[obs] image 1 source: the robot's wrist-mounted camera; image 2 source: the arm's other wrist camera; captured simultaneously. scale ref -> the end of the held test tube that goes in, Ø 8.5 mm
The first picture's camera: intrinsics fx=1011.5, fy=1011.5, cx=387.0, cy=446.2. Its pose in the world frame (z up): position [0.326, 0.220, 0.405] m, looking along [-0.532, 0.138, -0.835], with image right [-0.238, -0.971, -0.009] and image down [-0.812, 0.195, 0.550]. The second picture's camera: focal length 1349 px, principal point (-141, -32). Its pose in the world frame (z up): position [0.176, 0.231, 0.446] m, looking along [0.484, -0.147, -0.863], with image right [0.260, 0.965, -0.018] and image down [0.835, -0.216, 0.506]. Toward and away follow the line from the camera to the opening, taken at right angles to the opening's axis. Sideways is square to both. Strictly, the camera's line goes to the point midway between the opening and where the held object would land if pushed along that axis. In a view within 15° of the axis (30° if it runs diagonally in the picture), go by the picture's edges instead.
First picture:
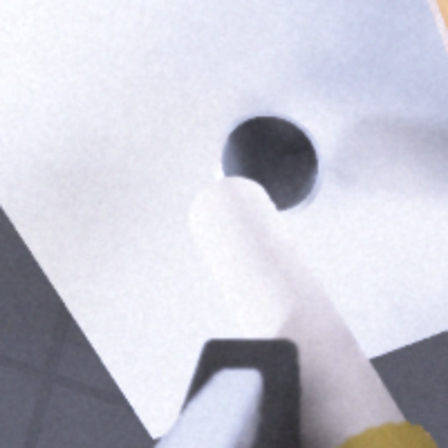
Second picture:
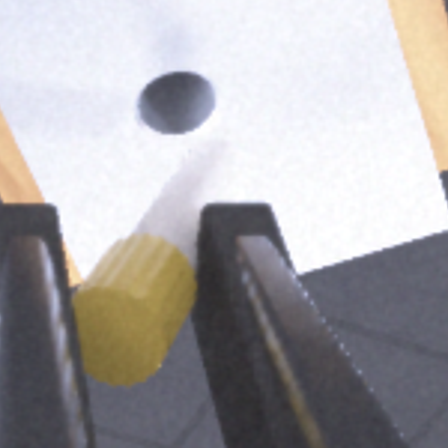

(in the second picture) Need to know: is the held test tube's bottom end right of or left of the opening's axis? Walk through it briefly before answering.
Tip at (219, 167), opening at (178, 106)
Gap along the axis ≈ 13.3 mm
Pushed straight in, it lands at (198, 106)
Its miss has a component of 19.6 px right
Scale that way ≈ 7.35 px/mm
Offset = 19.6 / 7.35 = 2.7 mm
Answer: right

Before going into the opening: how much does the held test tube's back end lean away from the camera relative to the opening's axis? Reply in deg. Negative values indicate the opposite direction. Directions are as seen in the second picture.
-25

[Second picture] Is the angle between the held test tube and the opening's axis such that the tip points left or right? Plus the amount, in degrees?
right, 18 degrees
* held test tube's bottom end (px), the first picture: (226, 209)
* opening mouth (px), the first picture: (269, 167)
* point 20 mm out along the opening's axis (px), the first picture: (246, 234)
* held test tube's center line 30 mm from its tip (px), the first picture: (342, 414)
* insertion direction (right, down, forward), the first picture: [0.01, -0.55, 0.84]
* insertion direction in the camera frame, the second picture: [0.02, -0.51, 0.86]
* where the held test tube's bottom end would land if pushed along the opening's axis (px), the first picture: (243, 167)
